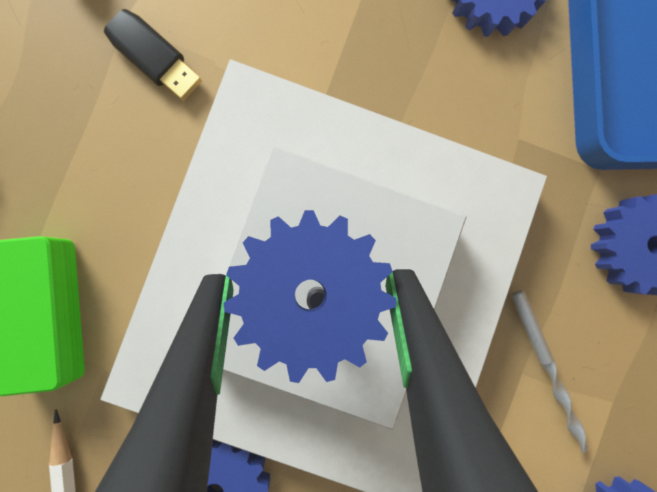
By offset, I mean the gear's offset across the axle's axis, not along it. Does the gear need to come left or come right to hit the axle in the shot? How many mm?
Right, 2.8 mm
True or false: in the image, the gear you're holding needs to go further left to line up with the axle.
False
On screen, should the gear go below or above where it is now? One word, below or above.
below
